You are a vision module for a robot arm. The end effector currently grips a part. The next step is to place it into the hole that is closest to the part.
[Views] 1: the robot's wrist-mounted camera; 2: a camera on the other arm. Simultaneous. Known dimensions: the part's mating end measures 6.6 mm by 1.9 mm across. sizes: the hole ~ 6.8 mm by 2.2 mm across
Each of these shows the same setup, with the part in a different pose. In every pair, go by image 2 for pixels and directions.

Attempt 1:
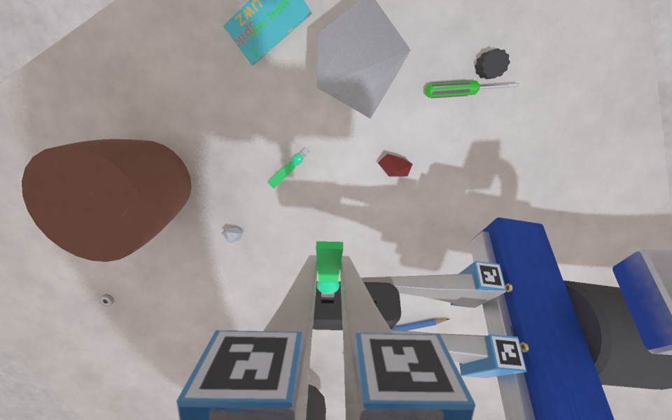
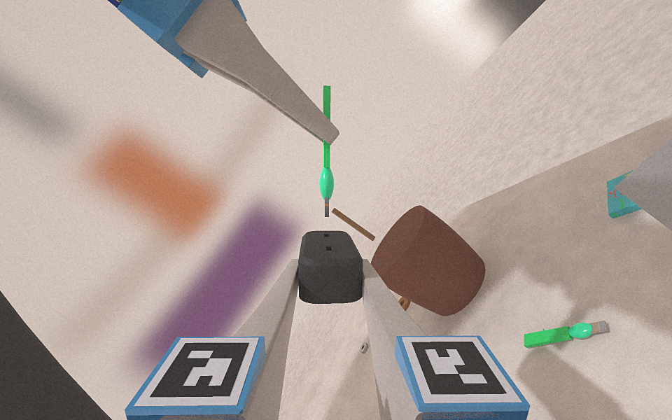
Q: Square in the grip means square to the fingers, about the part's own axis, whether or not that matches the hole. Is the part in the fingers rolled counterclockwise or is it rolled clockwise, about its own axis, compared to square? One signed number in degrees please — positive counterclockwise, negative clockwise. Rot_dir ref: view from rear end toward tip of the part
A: 0
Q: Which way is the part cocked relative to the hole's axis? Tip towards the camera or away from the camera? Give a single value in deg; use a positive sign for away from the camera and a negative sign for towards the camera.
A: 0
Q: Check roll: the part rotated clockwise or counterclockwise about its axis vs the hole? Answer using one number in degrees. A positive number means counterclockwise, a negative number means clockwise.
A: 0
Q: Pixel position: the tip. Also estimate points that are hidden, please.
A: (326, 216)
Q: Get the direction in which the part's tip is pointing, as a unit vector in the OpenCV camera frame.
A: [-0.01, 0.99, 0.16]

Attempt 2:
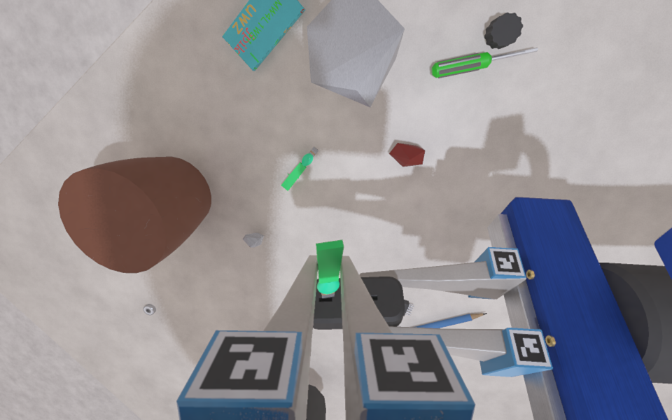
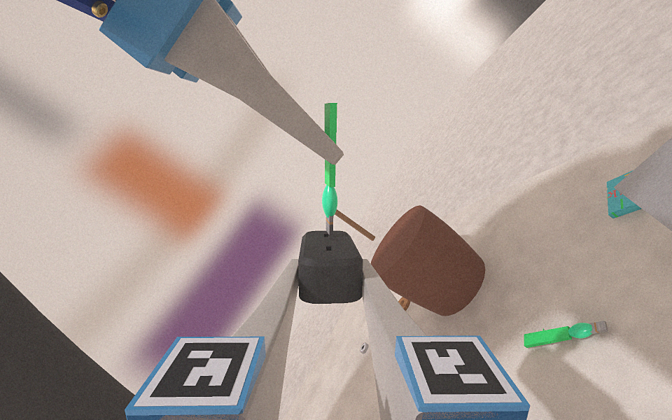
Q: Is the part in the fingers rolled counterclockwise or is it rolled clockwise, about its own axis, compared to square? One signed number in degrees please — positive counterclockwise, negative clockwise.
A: 11
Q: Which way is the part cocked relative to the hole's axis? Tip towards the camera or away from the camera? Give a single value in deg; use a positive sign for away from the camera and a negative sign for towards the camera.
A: 9
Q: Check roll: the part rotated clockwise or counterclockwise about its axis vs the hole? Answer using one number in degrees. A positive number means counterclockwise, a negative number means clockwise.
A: 11
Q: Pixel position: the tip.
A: (329, 232)
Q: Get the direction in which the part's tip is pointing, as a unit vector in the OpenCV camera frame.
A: [-0.02, 0.95, 0.31]

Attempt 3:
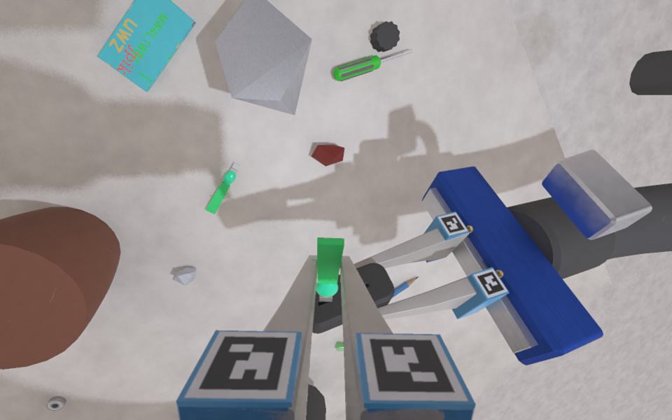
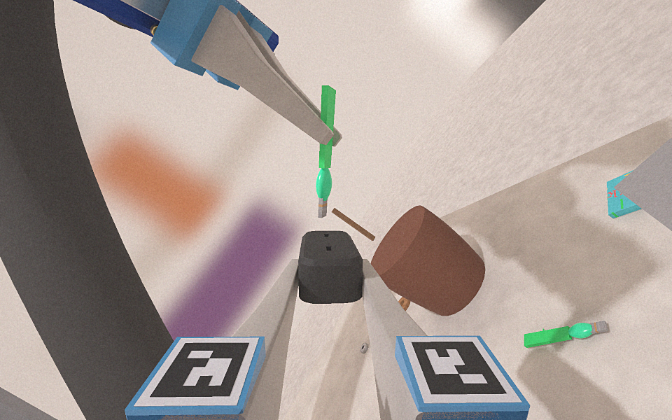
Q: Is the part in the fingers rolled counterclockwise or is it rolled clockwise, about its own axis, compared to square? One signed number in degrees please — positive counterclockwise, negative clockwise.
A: 0
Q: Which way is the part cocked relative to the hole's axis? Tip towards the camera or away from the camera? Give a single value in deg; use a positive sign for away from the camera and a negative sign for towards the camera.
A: 3
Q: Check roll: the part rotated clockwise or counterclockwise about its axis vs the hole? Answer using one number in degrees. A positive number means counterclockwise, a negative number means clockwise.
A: -22
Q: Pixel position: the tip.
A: (322, 216)
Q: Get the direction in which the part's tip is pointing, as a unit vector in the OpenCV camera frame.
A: [-0.06, 0.98, 0.20]
